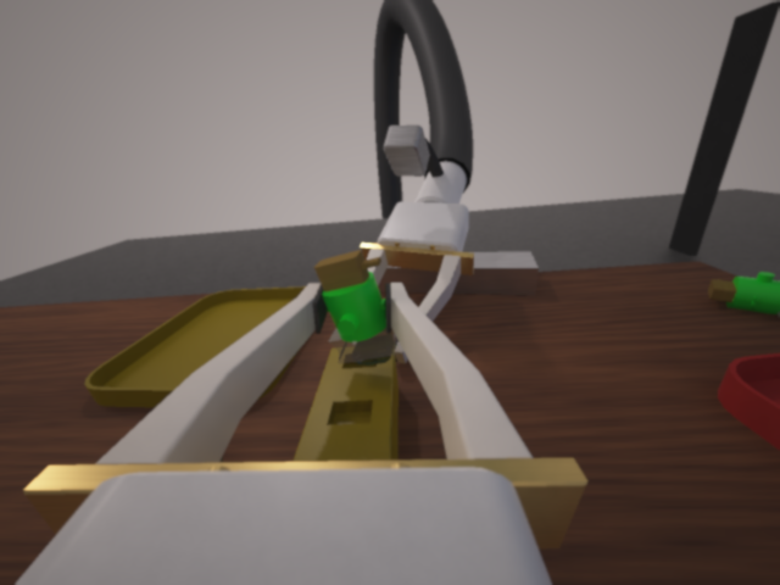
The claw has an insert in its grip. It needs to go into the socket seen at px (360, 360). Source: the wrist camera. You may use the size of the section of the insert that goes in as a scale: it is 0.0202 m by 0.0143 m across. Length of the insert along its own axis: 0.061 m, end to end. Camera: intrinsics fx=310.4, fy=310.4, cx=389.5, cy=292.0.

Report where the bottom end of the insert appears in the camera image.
(377, 360)
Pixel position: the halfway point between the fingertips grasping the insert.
(356, 297)
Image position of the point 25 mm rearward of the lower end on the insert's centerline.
(362, 322)
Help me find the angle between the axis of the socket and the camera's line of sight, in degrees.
54
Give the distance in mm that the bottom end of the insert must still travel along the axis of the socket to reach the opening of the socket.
9 mm
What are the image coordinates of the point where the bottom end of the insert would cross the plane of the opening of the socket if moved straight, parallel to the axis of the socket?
(379, 372)
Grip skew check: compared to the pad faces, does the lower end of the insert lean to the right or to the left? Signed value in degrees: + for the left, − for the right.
-18
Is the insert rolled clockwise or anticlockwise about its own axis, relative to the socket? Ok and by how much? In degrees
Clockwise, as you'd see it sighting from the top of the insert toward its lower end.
8° clockwise
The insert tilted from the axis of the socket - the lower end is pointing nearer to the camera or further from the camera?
Nearer
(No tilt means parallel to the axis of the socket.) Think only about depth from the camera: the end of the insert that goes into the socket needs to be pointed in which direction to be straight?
Away from the camera
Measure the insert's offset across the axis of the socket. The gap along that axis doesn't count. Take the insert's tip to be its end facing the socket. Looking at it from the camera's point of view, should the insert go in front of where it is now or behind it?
behind
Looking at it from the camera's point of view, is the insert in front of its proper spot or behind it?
front
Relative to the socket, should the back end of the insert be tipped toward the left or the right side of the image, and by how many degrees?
Toward the right side, 12 degrees
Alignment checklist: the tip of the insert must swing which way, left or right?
left
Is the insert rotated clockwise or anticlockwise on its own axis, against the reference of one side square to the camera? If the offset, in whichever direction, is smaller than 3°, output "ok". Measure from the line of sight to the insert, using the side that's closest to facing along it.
Clockwise
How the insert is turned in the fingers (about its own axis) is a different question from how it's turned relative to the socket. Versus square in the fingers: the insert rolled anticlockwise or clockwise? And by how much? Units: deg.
11° clockwise
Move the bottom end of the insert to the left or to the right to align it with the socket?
Left
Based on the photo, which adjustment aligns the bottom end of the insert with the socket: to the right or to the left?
Left
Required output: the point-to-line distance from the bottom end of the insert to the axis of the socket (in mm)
18
